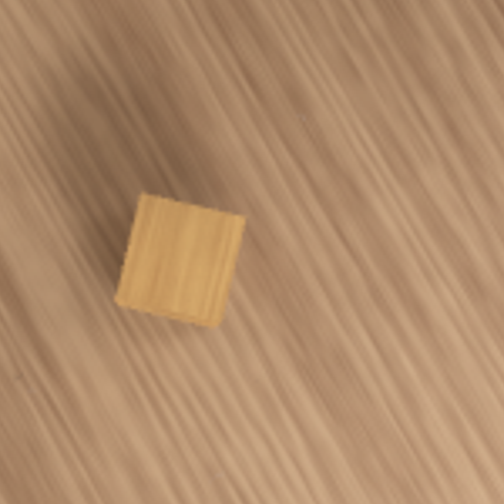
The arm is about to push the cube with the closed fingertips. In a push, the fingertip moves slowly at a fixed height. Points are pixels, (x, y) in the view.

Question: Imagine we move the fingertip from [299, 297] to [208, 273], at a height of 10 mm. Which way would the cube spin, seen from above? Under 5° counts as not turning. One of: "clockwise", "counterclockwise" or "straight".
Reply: straight
